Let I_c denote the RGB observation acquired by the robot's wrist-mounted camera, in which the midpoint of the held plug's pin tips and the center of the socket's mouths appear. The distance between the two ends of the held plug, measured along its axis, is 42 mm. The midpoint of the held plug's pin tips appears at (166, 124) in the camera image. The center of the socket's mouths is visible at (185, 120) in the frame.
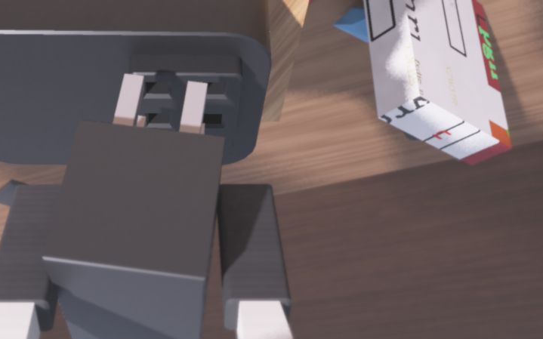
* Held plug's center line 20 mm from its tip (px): (150, 207)
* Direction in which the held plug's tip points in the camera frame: [0.13, -0.86, 0.49]
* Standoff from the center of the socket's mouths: 9.2 mm
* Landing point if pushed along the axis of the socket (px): (167, 86)
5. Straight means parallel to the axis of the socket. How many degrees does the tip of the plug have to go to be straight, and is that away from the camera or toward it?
6°, toward the camera
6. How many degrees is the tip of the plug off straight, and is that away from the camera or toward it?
6°, away from the camera
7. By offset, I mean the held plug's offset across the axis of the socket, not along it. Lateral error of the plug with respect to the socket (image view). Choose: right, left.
Left
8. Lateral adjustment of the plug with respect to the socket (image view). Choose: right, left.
Right
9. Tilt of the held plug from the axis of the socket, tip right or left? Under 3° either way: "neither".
Right
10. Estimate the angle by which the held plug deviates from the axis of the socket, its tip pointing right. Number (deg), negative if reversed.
8
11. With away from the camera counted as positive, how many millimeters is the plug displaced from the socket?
-13.4 mm
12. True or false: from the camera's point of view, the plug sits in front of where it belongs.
True
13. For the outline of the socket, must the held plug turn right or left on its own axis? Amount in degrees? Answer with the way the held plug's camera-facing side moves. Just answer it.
0°
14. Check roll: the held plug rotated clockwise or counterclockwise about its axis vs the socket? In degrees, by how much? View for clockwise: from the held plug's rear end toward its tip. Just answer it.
0°
